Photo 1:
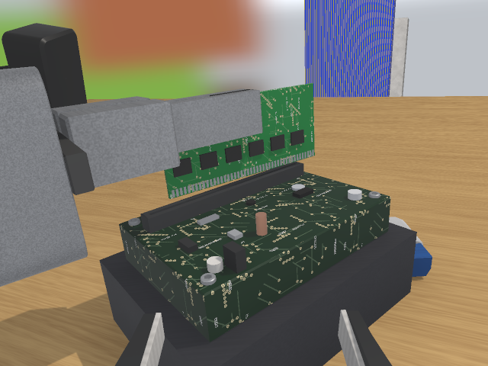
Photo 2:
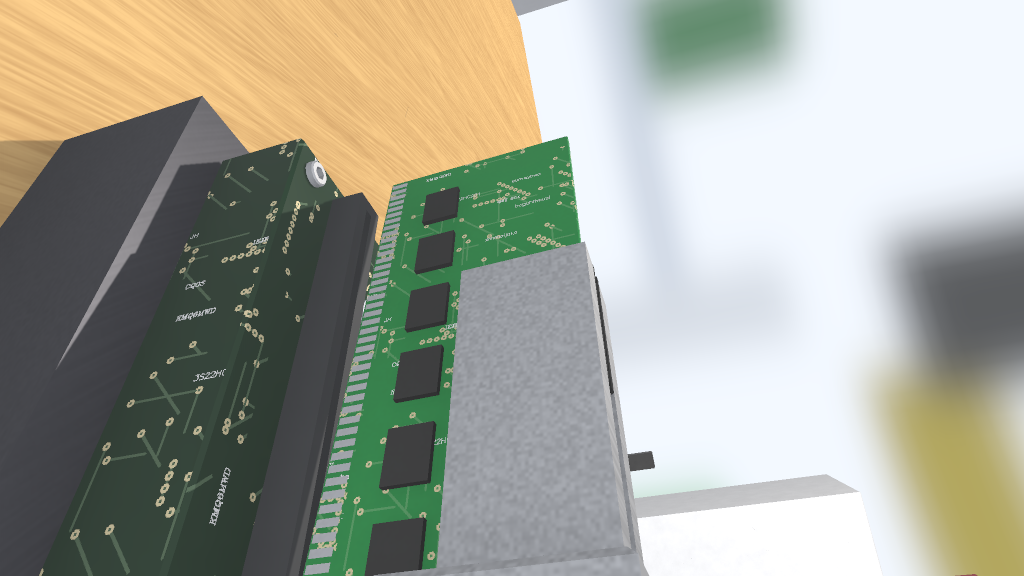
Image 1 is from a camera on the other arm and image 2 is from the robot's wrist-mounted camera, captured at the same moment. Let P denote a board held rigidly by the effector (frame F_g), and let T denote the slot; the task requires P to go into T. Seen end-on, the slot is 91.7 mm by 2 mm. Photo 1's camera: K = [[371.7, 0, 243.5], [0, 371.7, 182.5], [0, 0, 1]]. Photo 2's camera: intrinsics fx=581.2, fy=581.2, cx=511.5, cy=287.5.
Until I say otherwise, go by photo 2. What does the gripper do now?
Turn the board 5 degrees counterclockwise, as seen from its back end. Shift the board 10 mm down in the image and 7 mm closer to the camera. Then guide it straight in.
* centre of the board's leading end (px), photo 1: [250, 174]
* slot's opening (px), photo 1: [232, 185]
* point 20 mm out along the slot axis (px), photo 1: [229, 147]
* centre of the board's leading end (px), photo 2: [357, 346]
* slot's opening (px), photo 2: [333, 407]
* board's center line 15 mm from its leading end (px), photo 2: [435, 329]
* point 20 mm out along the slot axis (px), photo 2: [446, 387]
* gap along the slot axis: 3 mm
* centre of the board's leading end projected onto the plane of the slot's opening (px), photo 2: [344, 348]
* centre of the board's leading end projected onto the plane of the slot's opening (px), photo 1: [250, 179]
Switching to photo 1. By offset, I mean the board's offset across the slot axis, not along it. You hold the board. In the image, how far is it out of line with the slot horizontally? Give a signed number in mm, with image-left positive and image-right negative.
-9 mm
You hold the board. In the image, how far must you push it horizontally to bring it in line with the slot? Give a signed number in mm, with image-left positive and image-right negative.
+9 mm
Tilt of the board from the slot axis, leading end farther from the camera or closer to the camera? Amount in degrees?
closer, 1 degree
